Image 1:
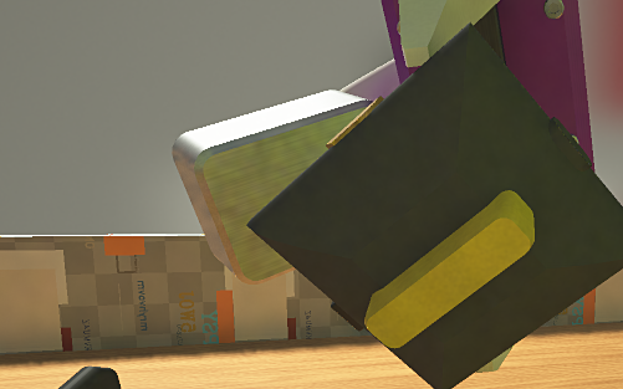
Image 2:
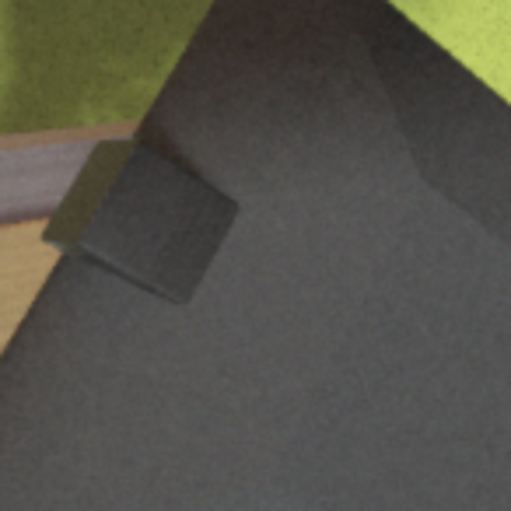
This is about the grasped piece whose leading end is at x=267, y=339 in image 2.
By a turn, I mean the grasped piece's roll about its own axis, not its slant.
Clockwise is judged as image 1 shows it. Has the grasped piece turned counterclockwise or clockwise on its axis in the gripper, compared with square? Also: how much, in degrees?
Counterclockwise, 32°

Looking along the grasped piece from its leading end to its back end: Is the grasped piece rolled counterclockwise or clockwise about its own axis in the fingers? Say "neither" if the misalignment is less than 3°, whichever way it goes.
Counterclockwise

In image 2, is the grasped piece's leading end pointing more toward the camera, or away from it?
Away

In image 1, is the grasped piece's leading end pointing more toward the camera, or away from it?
Toward

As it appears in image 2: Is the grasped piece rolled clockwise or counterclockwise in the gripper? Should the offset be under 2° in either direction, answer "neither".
Clockwise
